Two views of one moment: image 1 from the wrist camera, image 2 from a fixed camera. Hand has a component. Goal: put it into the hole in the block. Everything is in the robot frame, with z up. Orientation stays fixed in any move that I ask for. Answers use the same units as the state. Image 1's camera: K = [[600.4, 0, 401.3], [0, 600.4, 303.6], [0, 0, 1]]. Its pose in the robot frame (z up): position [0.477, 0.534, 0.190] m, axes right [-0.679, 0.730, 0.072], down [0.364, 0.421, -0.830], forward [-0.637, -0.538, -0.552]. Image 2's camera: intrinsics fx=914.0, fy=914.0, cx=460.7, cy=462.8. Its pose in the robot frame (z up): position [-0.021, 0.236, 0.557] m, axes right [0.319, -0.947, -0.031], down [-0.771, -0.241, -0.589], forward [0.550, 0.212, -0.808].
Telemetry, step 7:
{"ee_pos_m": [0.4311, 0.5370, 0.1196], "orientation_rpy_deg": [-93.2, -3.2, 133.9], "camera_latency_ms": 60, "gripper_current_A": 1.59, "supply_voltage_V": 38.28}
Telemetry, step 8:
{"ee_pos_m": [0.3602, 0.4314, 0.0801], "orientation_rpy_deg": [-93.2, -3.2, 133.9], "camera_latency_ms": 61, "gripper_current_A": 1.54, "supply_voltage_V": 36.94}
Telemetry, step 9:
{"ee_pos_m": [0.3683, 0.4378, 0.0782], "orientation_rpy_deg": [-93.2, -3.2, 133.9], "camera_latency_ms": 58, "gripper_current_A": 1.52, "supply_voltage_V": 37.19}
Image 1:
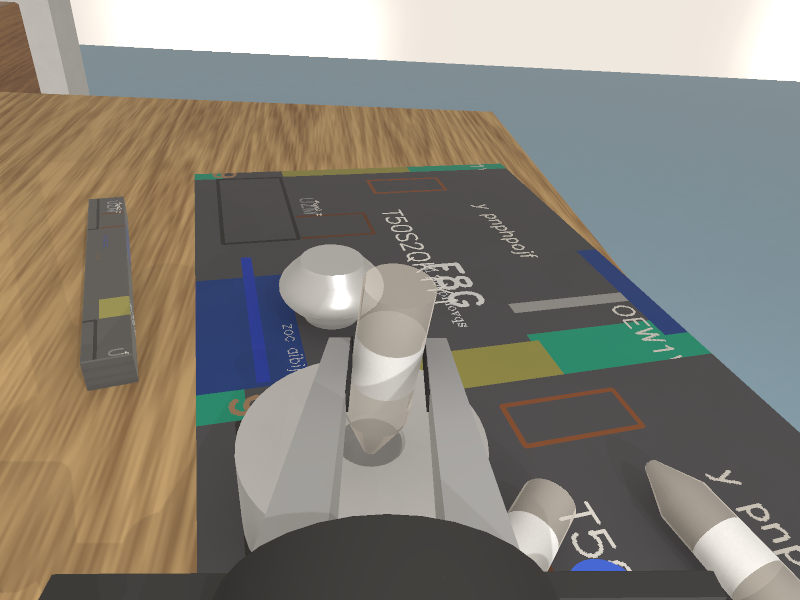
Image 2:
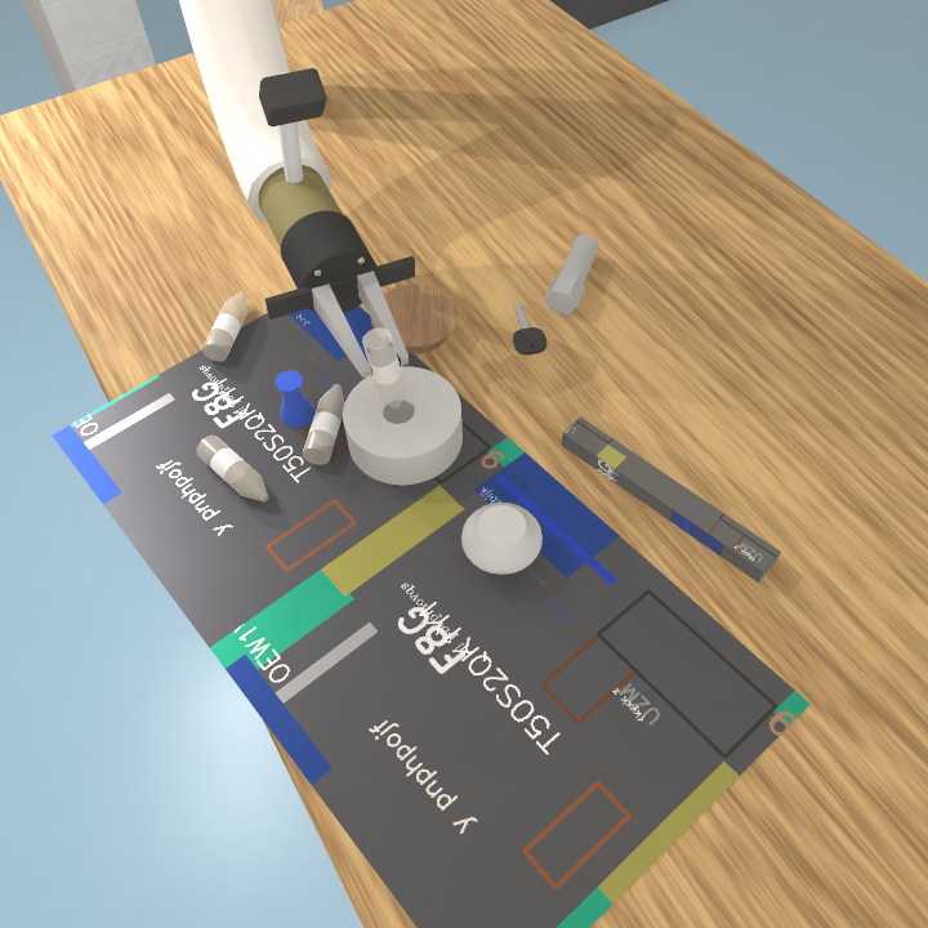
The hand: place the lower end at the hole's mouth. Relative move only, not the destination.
[-0.0032, -0.0031, -0.0004]
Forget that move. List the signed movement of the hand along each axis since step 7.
[-0.0628, -0.0992, -0.0414]
